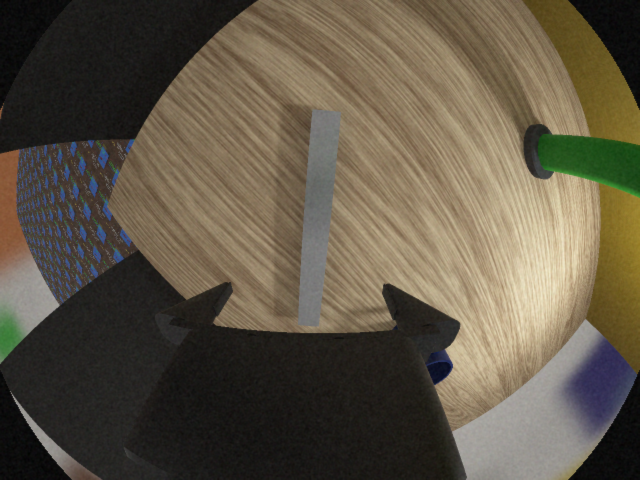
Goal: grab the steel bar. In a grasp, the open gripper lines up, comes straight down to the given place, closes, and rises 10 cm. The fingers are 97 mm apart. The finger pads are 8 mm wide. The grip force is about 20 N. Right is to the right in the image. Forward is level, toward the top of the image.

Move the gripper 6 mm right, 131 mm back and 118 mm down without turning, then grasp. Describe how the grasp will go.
It swings in the fingers, since they grip too far from its center of mass.

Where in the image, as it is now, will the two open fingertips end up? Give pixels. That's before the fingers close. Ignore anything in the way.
[284, 320] and [353, 320]

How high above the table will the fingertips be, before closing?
10 mm
